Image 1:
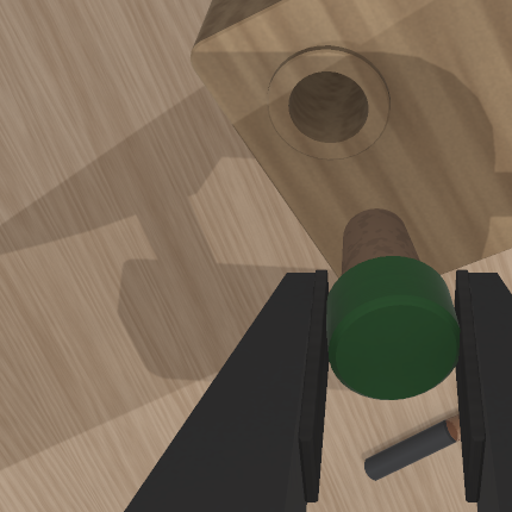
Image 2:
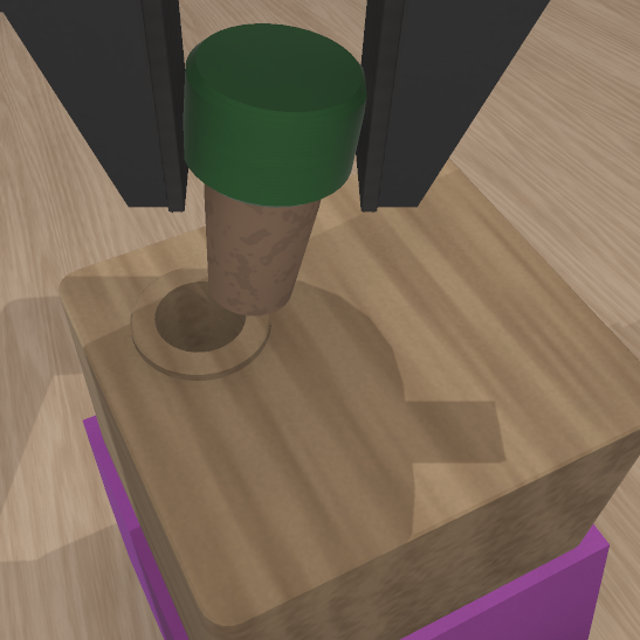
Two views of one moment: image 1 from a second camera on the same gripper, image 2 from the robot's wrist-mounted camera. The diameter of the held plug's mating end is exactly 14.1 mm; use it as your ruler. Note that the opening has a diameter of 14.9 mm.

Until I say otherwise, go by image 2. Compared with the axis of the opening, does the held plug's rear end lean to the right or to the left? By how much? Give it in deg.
7° right
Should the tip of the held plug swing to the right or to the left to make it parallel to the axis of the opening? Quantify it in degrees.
7° right
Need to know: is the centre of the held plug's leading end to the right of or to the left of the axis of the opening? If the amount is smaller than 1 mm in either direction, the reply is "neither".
right
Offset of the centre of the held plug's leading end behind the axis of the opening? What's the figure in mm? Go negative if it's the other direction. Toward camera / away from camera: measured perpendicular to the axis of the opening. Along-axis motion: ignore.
-13.7
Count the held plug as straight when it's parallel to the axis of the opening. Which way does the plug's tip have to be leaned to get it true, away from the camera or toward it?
Away
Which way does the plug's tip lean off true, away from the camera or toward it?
Toward
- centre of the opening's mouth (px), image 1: (328, 108)
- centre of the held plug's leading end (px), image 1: (375, 236)
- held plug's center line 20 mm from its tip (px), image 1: (387, 303)
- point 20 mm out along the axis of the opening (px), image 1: (321, 166)
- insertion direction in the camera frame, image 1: [0.00, -0.64, 0.77]
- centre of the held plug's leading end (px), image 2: (250, 285)
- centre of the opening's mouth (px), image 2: (200, 315)
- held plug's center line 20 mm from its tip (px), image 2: (266, 163)
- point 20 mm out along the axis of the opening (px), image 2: (191, 229)
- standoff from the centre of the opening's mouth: 22.4 mm
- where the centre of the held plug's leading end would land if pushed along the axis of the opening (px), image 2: (253, 380)
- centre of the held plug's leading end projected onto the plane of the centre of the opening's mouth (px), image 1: (376, 167)
